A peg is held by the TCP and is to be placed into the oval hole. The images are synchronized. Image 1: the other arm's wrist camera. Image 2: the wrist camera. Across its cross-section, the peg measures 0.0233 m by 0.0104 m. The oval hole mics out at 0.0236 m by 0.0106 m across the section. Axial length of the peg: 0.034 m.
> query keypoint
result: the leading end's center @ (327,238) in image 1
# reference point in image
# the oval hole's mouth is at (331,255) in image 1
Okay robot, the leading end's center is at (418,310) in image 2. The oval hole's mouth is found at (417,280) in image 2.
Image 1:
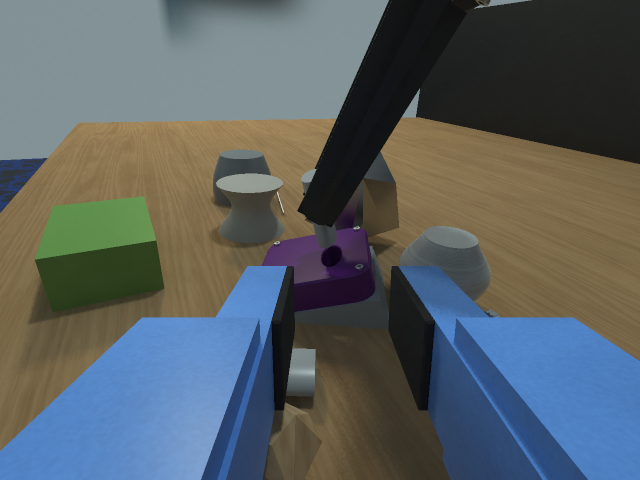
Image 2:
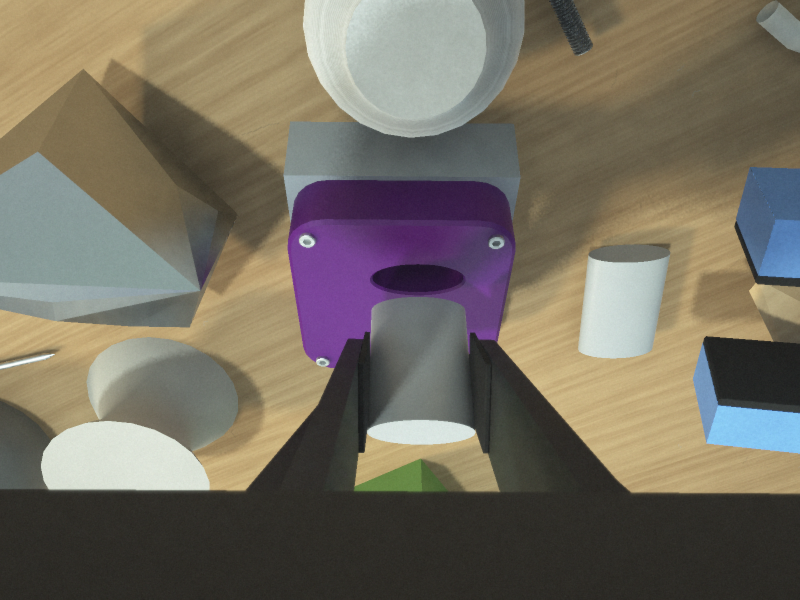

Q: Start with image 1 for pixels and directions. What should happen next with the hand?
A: It's lined up and straight, so push it straight in.

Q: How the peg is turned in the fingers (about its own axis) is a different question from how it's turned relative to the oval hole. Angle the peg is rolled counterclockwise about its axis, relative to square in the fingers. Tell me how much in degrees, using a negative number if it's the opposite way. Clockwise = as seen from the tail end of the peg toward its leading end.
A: 0.0
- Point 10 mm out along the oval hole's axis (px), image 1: (327,238)
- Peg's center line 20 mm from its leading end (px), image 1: (318,202)
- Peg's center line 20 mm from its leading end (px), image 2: (420,377)
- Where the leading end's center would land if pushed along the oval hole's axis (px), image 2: (417,280)
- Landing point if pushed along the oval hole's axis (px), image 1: (331,255)

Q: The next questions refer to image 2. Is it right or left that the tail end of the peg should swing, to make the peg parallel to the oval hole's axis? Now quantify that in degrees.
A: 0.0 deg
